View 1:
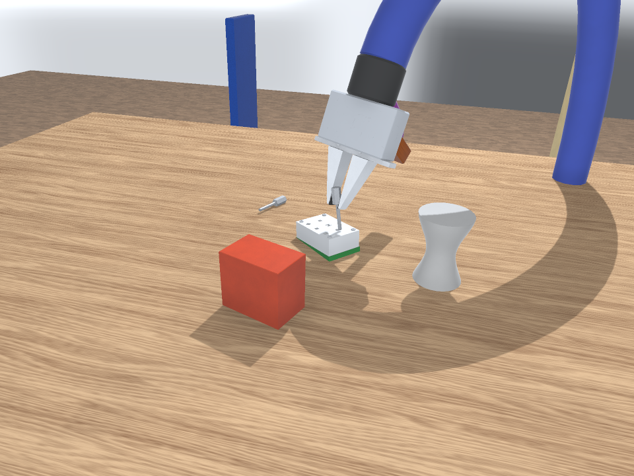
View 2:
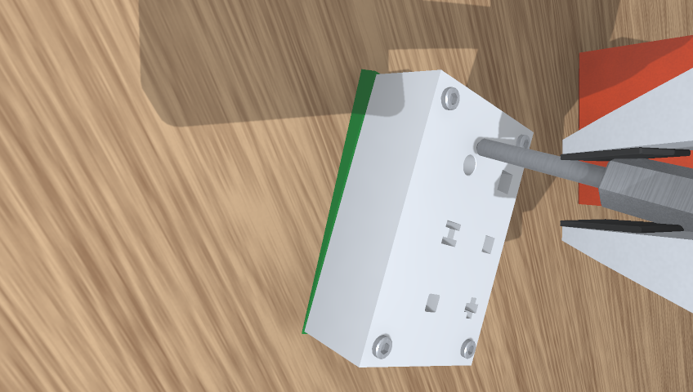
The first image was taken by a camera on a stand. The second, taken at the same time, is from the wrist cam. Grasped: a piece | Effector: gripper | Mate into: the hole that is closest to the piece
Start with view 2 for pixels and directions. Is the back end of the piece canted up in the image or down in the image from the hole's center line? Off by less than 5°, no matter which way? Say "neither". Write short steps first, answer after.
Leading end at (480, 146)
30 mm back along its center line: (587, 173)
If it were straight, that would be at (592, 155)
The difference has a component of 18.6 px down in the image
At about 4.43 px/mm, that's 18.6 / 4.43 = 4.2 mm
Its back end leans asin(4.2 / 30) = 8° that way, so its leading end points up in the image
Answer: Down
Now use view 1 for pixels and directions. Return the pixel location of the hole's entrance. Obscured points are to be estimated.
(337, 229)
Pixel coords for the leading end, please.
(340, 229)
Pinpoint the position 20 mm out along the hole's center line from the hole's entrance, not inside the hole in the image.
(337, 215)
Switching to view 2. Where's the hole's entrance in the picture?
(469, 165)
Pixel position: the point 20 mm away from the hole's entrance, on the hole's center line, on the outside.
(537, 173)
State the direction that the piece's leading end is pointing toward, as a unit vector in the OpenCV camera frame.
[-0.60, -0.29, 0.75]
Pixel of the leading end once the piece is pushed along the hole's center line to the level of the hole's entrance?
(474, 146)
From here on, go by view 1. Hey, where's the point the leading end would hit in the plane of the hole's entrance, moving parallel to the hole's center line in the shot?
(340, 231)
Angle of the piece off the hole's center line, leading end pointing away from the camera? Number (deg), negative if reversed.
-6
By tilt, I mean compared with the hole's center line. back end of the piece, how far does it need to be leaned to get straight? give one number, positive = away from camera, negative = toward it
-6°
